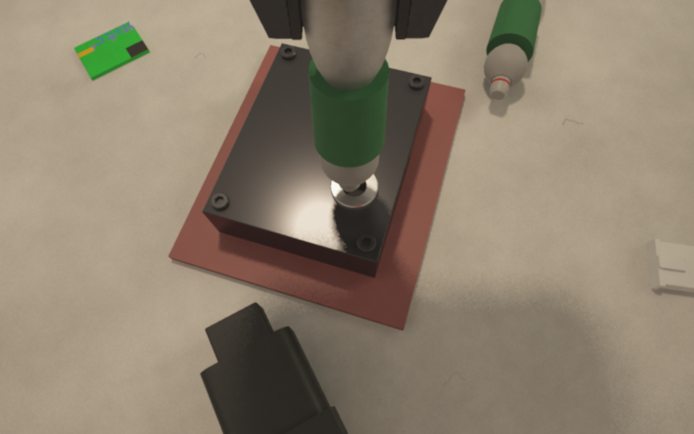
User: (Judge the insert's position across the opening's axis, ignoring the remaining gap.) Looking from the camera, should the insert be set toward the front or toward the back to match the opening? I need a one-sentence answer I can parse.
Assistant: It should be set toward the back.
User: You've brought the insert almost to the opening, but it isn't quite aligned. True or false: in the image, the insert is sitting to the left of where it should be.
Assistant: True
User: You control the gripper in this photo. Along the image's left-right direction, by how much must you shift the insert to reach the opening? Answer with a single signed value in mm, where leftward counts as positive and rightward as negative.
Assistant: -1.9 mm
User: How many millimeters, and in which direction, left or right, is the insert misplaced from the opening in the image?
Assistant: 1.9 mm, left
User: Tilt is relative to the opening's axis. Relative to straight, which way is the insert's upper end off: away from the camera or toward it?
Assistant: Its upper end is off away from the camera.
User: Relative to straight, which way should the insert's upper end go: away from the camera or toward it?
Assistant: Its upper end should go toward the camera.
